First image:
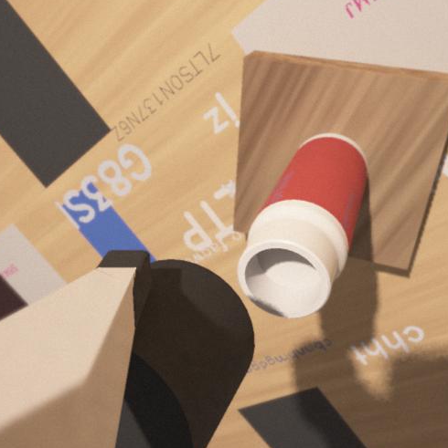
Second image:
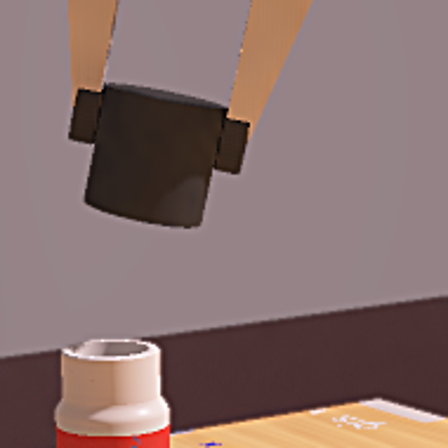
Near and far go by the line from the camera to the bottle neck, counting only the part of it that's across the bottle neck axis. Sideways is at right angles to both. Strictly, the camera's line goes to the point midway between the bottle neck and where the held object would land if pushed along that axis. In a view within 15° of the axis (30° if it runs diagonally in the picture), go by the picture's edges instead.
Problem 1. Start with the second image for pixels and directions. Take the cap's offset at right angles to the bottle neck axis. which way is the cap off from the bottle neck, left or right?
right

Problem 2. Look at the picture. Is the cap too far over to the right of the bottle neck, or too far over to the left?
right

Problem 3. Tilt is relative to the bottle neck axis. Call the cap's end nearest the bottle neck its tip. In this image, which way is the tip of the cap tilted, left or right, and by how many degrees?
Left, 13 degrees

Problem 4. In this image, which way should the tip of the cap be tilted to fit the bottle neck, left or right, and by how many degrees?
Right, 13 degrees

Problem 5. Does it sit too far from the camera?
Yes.

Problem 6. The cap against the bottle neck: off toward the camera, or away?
away

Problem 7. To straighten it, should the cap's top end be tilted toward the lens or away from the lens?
Away from the lens, 2 degrees.
